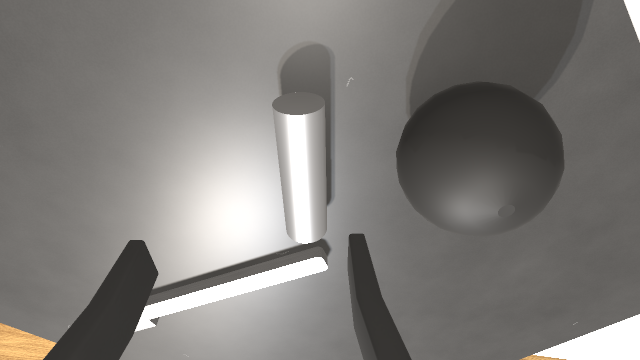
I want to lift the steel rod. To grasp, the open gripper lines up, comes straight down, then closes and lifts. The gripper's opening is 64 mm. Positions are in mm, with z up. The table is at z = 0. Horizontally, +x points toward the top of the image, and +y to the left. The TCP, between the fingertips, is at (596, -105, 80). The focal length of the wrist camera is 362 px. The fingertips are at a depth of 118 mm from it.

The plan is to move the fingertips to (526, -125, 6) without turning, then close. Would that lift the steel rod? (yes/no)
no

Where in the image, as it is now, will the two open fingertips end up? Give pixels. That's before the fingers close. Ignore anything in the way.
(259, 240) and (364, 237)

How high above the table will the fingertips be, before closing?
6 mm

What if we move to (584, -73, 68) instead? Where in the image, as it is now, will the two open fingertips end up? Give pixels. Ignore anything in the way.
(84, 256) and (257, 251)
